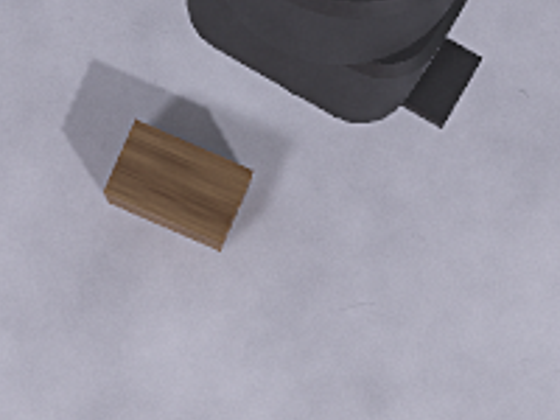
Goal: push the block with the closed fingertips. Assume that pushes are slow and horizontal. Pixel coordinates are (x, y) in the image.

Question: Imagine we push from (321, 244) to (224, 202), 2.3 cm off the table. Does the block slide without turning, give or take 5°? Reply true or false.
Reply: true
